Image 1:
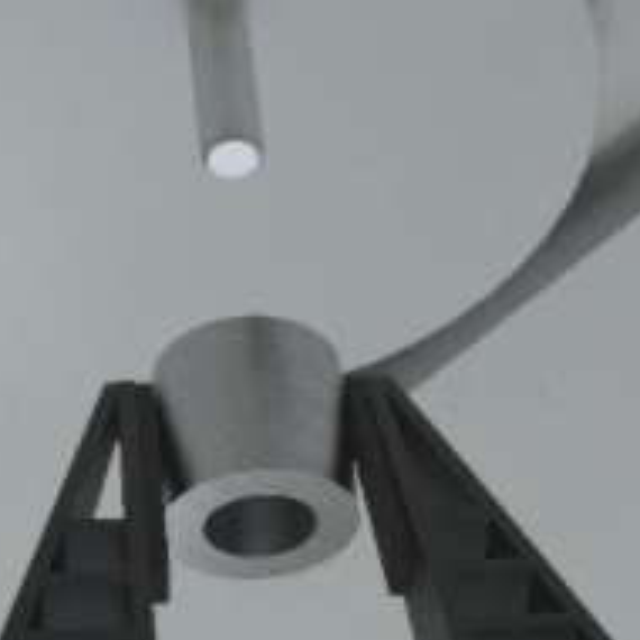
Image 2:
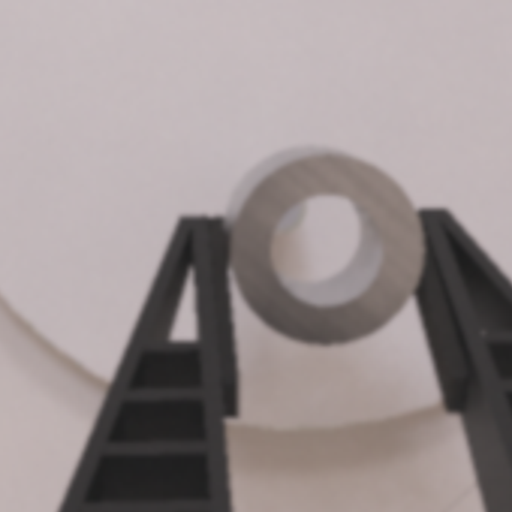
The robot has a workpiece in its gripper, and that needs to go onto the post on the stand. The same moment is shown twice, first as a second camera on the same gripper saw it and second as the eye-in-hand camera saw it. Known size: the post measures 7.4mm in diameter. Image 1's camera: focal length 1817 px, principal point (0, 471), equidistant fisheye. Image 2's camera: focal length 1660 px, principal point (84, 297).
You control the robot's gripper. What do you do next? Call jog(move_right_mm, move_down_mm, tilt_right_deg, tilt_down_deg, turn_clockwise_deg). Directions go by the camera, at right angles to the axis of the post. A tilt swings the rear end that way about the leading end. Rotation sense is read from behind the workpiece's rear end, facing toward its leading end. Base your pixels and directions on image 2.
jog(-1.1, 0.0, 0, 0, 0)
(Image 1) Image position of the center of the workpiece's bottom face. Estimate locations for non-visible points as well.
(246, 374)
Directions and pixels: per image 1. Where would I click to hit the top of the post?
(233, 159)
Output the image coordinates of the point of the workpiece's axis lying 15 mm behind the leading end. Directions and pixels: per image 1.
(257, 495)
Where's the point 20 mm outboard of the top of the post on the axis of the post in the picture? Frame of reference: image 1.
(247, 292)
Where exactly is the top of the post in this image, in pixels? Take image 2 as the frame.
(279, 207)
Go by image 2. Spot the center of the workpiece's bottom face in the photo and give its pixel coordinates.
(309, 232)
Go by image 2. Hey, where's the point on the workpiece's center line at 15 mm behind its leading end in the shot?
(323, 246)
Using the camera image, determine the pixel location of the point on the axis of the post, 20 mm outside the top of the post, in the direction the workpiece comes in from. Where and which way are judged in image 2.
(292, 222)
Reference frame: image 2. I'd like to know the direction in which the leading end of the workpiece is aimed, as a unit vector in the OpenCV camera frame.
[0.04, -0.14, 0.99]
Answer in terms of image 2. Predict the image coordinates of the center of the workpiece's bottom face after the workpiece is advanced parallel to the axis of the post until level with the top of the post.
(287, 207)
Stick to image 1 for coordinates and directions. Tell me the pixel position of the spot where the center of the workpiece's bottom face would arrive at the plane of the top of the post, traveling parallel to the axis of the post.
(223, 158)
